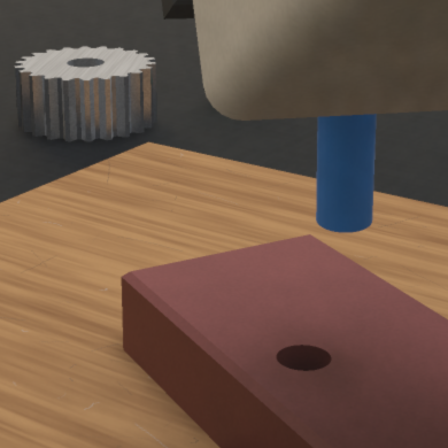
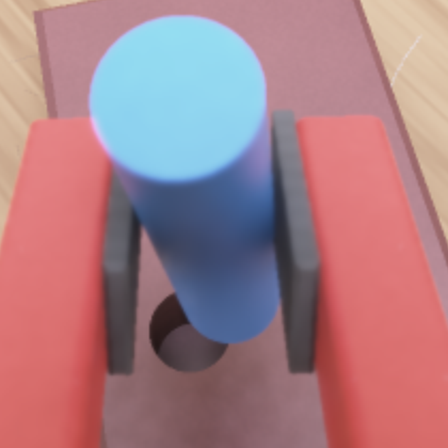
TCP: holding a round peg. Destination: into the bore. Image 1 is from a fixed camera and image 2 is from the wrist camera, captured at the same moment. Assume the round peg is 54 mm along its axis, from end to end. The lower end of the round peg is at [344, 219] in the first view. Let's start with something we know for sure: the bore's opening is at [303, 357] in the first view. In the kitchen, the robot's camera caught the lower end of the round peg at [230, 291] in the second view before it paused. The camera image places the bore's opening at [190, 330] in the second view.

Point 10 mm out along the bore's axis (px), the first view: [305, 312]
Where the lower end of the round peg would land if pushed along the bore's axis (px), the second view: [232, 364]
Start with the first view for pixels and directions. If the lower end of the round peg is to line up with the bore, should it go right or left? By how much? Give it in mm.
Left, 6.8 mm
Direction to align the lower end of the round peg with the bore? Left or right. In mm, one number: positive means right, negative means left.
-6.8
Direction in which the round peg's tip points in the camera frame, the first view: [0.03, 0.90, 0.44]
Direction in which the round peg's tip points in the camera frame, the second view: [0.10, 0.48, 0.87]
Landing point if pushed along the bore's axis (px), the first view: [338, 364]
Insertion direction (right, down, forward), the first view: [0.00, 0.94, 0.35]
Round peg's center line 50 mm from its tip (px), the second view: [184, 120]
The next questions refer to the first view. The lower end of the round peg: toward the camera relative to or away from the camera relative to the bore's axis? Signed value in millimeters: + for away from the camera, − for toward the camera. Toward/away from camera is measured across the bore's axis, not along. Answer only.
-2.1
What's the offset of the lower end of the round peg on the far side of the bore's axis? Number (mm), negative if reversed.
-2.1
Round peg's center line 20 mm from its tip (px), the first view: [346, 121]
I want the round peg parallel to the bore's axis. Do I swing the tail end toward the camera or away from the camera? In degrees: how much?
Away, 6.0°
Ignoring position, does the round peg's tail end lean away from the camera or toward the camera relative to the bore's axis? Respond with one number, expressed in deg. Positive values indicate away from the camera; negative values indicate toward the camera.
-6.0
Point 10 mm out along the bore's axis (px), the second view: [186, 307]
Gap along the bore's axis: 30.5 mm
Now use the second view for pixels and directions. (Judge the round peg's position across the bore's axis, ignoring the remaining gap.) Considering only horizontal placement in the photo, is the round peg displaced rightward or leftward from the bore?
It's displaced rightward.
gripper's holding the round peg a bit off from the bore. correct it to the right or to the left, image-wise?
to the left
